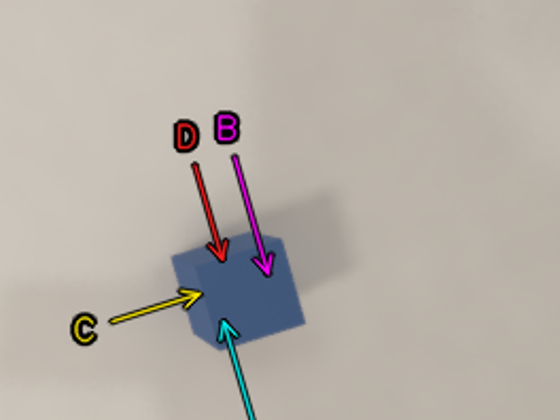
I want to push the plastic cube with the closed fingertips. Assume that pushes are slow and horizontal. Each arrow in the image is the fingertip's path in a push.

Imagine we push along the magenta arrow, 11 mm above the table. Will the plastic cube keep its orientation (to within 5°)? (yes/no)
no
